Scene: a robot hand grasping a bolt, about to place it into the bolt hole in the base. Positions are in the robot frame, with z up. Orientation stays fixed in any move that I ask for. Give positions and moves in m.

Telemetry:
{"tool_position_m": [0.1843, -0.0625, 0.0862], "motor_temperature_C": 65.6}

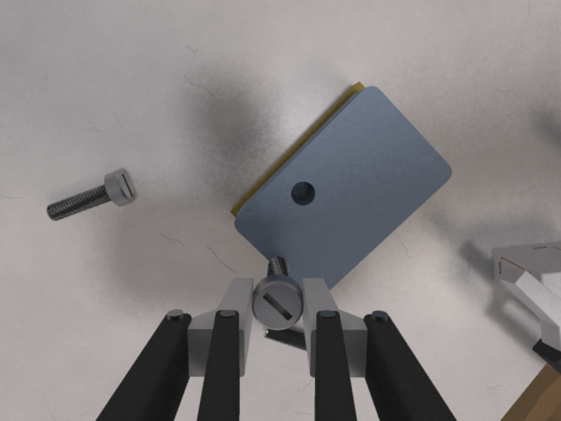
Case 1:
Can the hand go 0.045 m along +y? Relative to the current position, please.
[0.0000, 0.0450, 0.0000]

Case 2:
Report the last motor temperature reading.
65.6 C
